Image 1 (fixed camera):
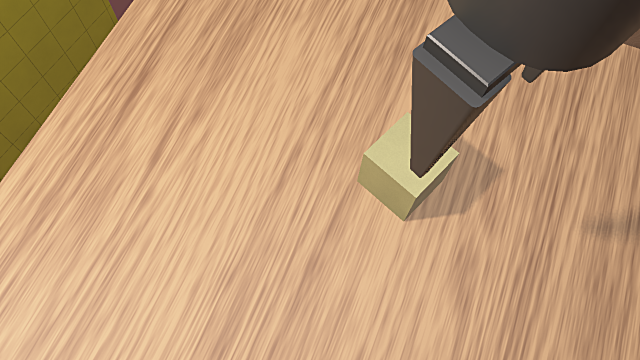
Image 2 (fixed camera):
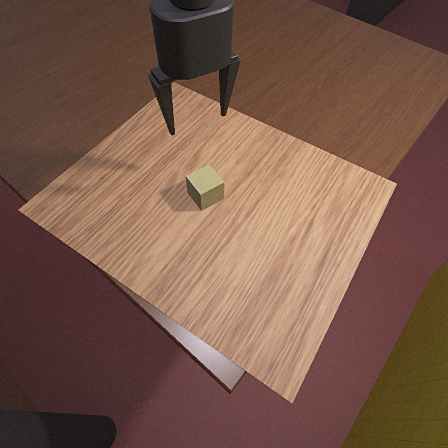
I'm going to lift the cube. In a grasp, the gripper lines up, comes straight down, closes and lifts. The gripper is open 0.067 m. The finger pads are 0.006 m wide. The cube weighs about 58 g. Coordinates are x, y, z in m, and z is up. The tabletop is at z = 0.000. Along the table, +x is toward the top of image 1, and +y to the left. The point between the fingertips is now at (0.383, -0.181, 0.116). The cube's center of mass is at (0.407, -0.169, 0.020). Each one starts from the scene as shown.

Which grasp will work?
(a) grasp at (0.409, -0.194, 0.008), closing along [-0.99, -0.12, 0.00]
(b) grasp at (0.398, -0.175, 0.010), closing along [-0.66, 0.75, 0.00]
(b)
